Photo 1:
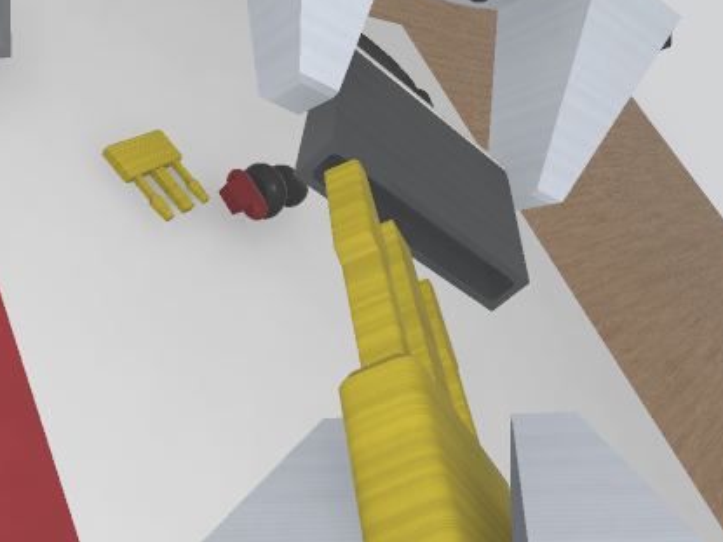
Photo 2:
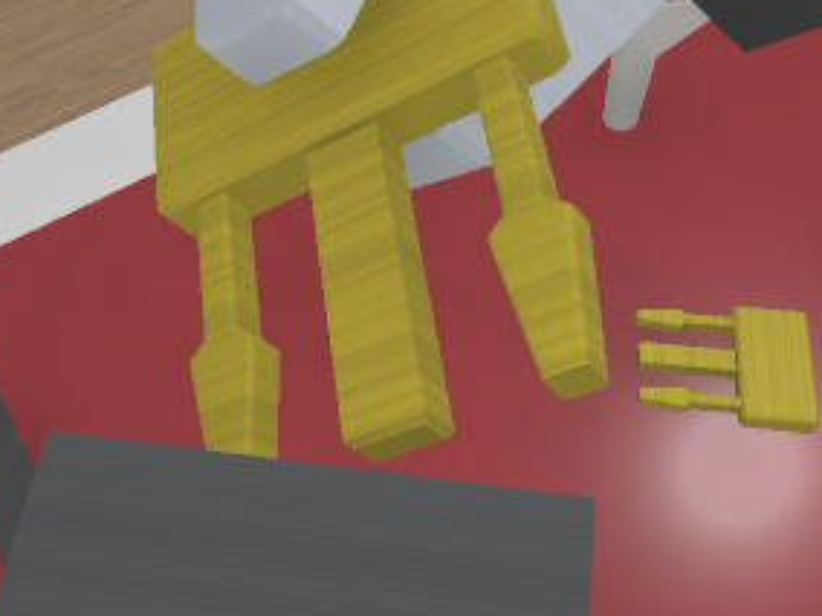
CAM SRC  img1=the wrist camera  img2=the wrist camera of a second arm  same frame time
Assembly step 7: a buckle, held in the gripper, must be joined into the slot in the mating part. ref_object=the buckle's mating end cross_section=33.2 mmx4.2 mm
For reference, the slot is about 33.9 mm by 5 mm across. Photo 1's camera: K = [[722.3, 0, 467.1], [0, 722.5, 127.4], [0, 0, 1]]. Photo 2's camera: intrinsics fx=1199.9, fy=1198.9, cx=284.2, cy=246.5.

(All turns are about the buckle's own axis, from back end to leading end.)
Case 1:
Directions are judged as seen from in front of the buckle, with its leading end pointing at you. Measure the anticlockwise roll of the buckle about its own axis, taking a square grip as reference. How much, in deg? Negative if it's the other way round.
-15
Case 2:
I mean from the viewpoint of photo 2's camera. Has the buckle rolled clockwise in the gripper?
Yes
